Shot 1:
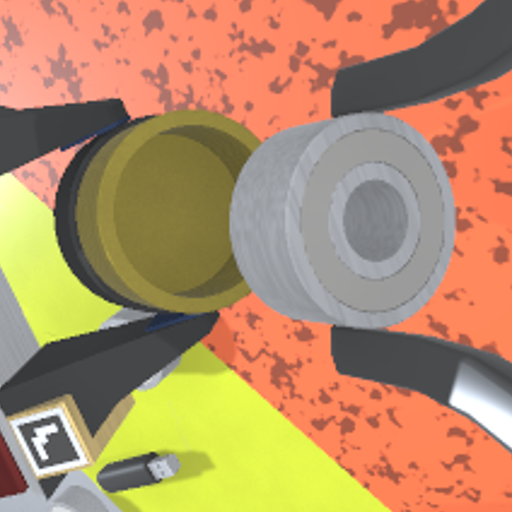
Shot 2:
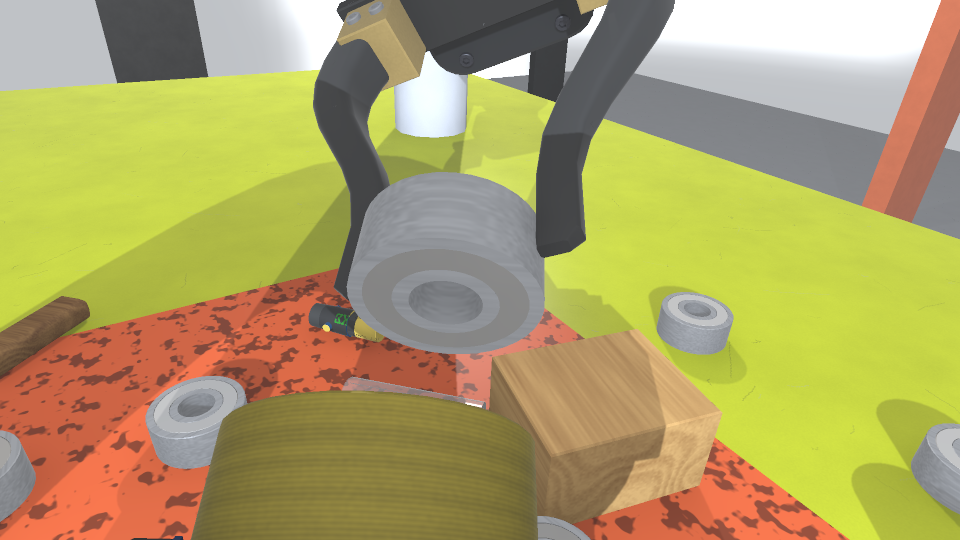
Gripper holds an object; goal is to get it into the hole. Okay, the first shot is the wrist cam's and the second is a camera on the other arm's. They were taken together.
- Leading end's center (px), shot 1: (313, 223)
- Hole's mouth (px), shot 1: (196, 211)
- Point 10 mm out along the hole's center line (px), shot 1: (218, 209)
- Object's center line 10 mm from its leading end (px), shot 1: (354, 221)
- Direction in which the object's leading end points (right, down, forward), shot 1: [-0.38, 0.00, 0.92]
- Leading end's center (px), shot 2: (445, 303)
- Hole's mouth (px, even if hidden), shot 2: (382, 442)
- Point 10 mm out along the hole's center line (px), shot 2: (390, 372)
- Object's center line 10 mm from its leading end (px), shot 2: (451, 258)
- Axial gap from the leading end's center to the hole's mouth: 26 mm
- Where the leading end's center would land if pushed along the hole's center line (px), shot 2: (437, 458)
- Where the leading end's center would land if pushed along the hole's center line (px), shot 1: (242, 226)
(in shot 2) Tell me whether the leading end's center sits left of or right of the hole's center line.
Right
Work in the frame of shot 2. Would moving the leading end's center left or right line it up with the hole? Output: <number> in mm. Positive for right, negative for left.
-8
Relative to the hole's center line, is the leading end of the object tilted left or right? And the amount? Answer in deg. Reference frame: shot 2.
Left, 4 degrees
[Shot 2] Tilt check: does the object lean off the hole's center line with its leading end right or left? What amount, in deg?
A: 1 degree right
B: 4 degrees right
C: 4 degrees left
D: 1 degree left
C
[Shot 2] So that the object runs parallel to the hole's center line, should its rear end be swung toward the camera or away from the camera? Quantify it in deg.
Toward, 6 degrees
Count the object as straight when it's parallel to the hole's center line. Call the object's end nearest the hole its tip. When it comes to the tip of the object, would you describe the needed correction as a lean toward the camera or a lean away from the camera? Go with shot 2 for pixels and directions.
Away
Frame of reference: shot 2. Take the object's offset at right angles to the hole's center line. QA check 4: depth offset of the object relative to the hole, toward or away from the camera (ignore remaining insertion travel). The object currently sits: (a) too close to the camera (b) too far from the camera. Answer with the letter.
b
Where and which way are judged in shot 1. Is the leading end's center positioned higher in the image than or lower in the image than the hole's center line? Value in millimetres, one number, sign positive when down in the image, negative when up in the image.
4
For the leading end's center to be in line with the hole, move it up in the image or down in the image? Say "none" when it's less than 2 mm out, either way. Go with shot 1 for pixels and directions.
Up
